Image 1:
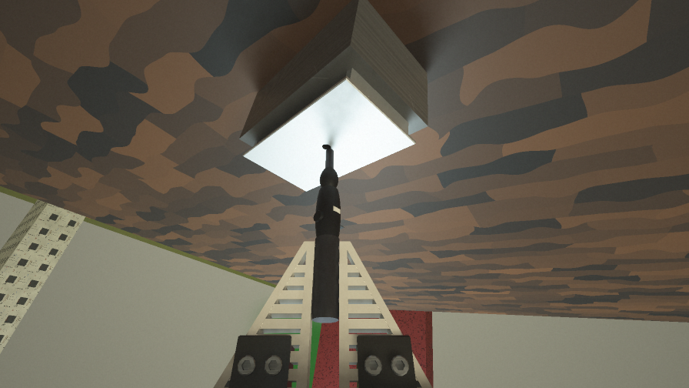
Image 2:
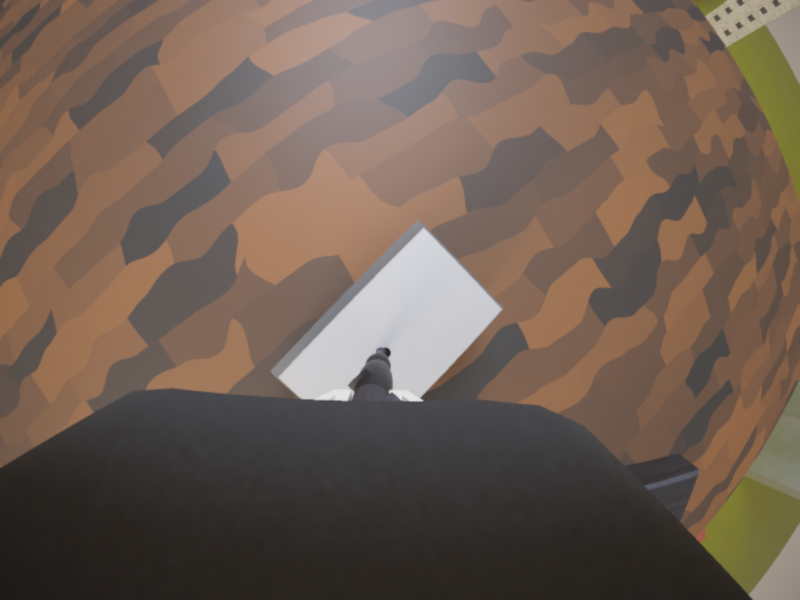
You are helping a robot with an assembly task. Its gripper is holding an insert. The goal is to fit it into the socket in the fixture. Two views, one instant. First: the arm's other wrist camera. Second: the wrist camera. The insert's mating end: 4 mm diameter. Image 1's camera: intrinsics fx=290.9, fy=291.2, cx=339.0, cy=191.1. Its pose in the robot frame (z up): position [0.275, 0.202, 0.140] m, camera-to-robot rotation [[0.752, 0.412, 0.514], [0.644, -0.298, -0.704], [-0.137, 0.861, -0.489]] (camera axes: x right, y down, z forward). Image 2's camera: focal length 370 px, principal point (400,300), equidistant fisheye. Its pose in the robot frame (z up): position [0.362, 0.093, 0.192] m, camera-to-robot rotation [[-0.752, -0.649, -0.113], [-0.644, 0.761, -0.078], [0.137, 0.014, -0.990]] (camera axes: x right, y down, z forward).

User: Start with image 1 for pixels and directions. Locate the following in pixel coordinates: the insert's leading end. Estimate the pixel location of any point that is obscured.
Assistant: (329,151)
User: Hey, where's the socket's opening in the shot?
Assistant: (326,147)
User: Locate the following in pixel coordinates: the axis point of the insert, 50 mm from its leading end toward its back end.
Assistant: (327,242)
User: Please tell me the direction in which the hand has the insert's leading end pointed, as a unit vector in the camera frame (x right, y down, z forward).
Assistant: [0.00, -0.81, 0.59]
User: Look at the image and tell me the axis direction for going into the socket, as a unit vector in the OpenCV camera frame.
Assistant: [0.14, -0.86, 0.49]
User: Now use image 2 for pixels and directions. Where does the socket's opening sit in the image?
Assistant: (385,353)
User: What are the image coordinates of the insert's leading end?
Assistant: (380,352)
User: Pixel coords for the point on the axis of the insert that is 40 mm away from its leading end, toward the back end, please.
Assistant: (373,389)
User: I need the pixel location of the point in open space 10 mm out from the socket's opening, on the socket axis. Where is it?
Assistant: (388,357)
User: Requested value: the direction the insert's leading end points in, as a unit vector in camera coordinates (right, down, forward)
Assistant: [0.00, -0.12, 0.99]
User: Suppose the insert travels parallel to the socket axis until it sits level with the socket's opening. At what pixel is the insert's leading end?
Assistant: (380,351)
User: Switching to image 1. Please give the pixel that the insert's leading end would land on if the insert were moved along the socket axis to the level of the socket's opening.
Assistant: (330,148)
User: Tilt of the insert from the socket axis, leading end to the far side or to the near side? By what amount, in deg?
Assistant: far side, 7°
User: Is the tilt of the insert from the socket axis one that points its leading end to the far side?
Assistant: yes
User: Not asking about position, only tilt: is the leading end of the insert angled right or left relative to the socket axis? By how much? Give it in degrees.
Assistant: left, 7°
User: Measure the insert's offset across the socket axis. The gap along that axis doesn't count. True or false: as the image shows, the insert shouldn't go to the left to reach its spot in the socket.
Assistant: False
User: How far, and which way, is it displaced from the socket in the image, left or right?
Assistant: 2.0 mm right
